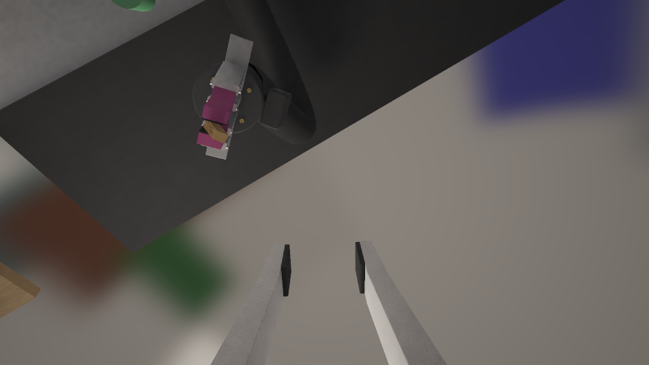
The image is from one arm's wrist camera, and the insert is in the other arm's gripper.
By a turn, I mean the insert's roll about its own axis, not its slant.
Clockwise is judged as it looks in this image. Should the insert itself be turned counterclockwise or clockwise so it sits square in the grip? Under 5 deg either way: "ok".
Counterclockwise
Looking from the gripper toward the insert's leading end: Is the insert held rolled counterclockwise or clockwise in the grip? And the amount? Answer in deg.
Counterclockwise, 16 deg
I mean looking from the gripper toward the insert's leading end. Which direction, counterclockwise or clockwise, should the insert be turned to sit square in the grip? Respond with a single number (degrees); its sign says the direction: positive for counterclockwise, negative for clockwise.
-16
